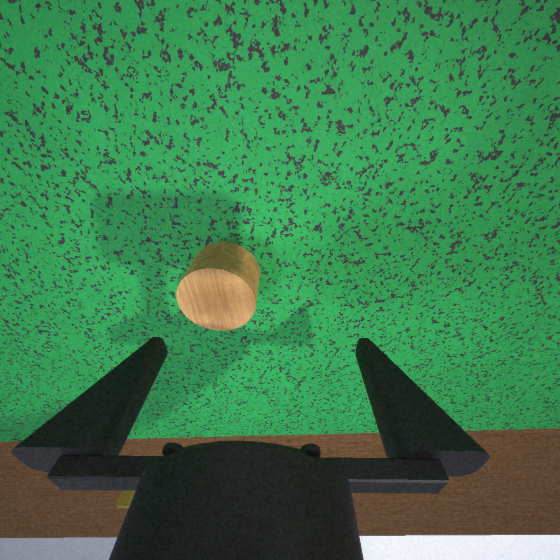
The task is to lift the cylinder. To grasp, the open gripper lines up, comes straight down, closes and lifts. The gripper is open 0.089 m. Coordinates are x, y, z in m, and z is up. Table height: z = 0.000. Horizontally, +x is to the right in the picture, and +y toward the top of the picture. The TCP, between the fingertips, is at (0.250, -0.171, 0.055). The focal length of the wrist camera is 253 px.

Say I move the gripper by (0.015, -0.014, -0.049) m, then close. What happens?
A finger hits the cylinder on the way in.
